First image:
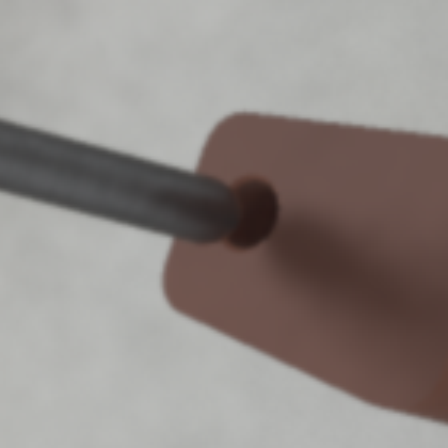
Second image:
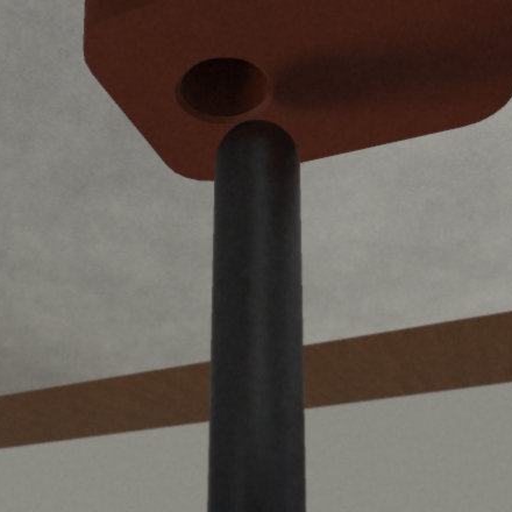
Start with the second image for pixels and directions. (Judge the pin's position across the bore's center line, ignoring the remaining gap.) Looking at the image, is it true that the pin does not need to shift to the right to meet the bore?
Yes
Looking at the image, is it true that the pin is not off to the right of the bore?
No
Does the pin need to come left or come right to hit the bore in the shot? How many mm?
Left, 3.0 mm
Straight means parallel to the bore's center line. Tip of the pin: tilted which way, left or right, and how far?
3° to the right
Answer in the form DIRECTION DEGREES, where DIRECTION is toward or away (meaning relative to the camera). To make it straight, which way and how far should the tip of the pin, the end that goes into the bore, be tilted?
away 2
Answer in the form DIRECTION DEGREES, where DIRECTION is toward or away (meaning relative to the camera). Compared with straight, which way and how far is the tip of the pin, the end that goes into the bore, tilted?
toward 2
